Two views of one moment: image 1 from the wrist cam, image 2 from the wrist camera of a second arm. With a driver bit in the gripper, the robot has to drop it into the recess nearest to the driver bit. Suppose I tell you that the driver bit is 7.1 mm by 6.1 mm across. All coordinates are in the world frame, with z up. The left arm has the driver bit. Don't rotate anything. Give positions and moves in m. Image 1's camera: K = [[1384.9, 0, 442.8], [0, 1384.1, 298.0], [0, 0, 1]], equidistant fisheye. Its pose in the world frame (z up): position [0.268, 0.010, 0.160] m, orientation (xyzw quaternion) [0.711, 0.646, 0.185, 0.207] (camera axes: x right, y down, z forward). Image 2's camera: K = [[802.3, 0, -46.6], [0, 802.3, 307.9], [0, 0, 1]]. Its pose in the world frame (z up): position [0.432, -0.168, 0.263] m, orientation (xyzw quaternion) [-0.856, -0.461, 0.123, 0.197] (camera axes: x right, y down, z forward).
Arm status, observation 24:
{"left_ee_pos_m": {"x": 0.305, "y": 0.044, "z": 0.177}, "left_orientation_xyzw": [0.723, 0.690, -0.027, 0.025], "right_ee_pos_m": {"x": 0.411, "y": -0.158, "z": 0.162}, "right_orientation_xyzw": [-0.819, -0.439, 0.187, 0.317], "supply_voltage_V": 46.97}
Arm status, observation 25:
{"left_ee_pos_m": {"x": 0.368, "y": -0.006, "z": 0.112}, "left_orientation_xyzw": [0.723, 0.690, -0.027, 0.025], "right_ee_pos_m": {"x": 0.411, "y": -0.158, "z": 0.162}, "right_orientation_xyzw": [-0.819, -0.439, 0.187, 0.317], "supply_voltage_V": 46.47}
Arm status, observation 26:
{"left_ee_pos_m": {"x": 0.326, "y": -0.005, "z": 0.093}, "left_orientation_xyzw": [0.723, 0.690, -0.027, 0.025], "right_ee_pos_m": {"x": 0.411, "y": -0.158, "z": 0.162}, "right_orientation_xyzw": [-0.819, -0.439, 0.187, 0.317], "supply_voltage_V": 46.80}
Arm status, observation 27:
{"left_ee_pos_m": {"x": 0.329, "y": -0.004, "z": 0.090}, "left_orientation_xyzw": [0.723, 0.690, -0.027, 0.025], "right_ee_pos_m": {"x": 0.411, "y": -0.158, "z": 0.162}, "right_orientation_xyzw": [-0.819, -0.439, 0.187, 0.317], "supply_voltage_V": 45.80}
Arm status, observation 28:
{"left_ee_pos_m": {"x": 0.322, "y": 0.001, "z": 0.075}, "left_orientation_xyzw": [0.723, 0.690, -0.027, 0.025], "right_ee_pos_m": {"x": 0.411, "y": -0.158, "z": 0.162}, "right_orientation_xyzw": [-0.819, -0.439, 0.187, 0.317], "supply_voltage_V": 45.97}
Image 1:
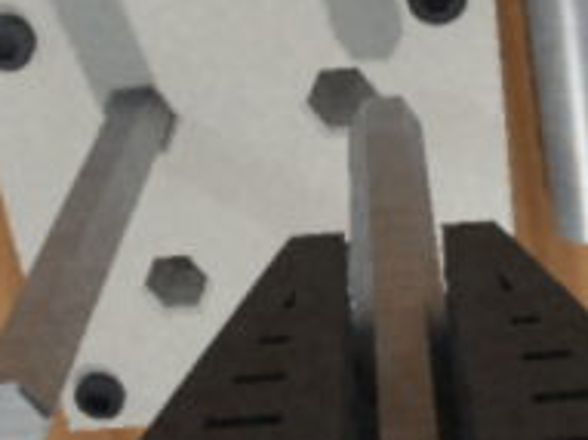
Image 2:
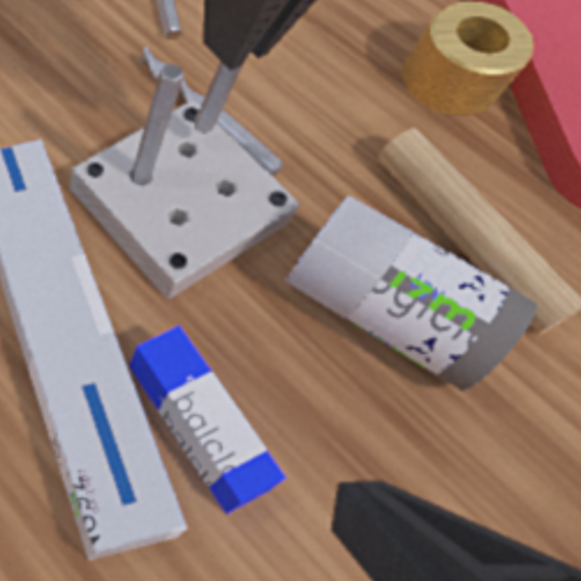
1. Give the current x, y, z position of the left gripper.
{"x": 0.322, "y": 0.001, "z": 0.075}
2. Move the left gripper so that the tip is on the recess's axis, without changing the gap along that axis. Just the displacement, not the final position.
{"x": 0.001, "y": -0.005, "z": 0.000}
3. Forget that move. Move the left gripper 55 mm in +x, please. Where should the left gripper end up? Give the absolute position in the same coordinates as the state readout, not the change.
{"x": 0.377, "y": 0.001, "z": 0.075}
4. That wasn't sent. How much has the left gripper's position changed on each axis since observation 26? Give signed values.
{"x": -0.004, "y": 0.006, "z": -0.018}
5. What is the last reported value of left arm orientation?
[0.723, 0.690, -0.027, 0.025]
